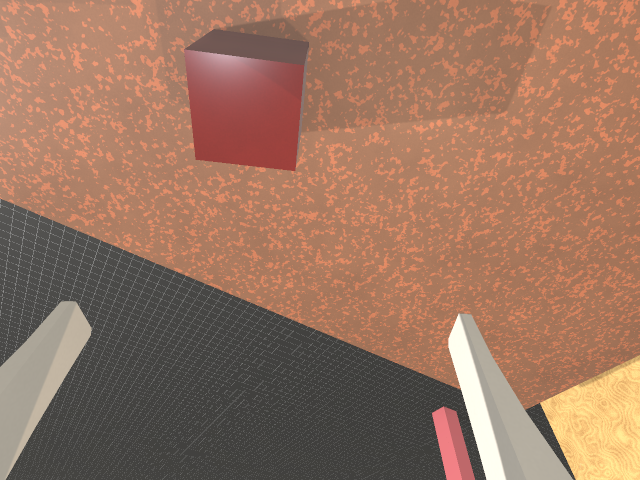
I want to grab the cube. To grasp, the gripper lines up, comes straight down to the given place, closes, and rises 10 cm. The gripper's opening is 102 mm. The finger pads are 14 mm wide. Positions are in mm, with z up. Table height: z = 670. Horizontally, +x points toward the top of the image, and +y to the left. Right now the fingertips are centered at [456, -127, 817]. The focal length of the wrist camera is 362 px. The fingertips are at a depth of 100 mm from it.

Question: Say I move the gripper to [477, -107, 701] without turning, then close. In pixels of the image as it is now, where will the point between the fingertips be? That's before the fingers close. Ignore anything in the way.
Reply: [254, 105]

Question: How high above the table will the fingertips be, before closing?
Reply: 31 mm

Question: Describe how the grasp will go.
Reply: It's held firmly, and lifts cleanly.

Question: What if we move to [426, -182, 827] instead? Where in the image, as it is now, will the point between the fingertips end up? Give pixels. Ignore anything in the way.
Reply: [455, 416]

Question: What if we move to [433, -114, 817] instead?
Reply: [234, 366]

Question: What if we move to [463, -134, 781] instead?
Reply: [301, 224]

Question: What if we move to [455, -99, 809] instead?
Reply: [180, 301]

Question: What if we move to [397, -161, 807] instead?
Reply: [371, 399]

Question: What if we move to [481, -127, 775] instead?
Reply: [278, 169]

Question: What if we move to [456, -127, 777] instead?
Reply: [282, 233]

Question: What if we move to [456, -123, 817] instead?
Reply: [252, 320]
